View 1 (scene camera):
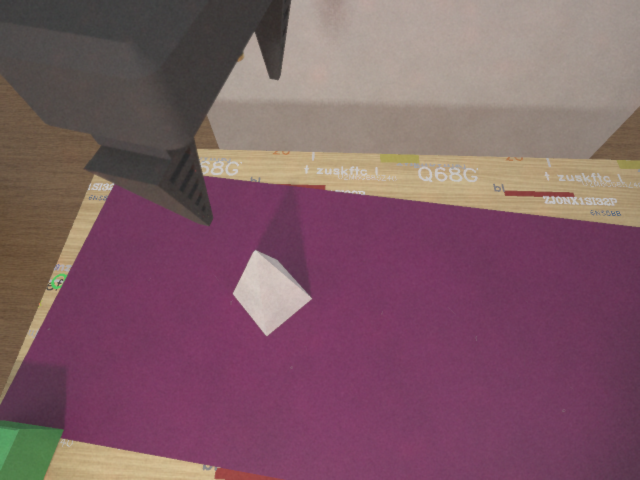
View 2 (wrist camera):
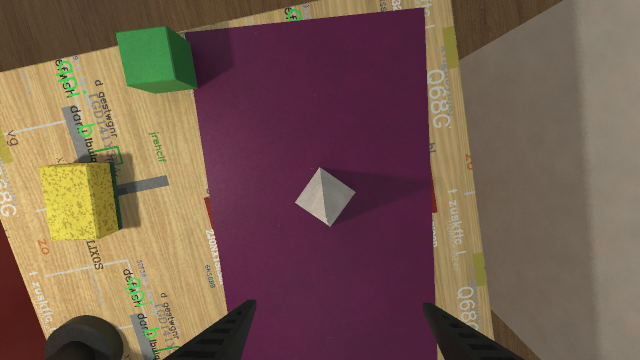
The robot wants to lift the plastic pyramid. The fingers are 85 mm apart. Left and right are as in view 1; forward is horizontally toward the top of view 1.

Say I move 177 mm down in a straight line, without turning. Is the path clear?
No.
